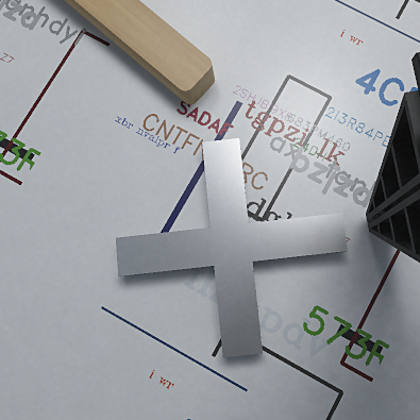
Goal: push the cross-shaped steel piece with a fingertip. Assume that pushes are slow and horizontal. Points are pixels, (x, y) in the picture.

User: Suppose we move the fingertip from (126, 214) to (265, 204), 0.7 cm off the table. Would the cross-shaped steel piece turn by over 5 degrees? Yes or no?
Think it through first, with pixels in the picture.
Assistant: In the picture, it goes mostly right.
The center of mass is at (232, 245).
The push's line passes above the center of mass.
Pushing right, above the center of mass, turns it clockwise.
Answer: Yes
